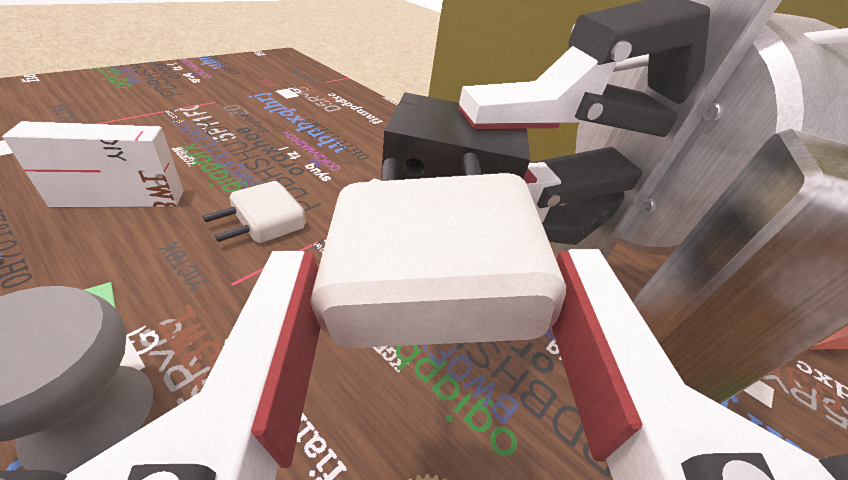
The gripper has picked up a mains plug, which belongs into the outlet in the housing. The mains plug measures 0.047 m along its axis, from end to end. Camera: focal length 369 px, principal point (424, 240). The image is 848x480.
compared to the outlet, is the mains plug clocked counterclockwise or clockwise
counterclockwise
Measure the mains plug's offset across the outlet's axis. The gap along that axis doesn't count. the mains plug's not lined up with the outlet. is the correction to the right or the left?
to the right
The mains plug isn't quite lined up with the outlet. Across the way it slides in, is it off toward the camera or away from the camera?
toward
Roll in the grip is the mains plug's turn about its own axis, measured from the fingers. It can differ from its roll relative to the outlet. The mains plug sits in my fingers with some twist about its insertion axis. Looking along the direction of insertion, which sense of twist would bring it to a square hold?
Clockwise
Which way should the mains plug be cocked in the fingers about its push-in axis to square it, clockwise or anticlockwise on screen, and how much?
clockwise, 5°
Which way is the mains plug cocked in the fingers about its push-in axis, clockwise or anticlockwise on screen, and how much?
anticlockwise, 5°
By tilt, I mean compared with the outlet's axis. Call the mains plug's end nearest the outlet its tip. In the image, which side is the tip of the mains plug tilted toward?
Left
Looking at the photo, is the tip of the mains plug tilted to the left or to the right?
To the left.
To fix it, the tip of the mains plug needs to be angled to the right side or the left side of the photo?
It needs to be angled to the right side.
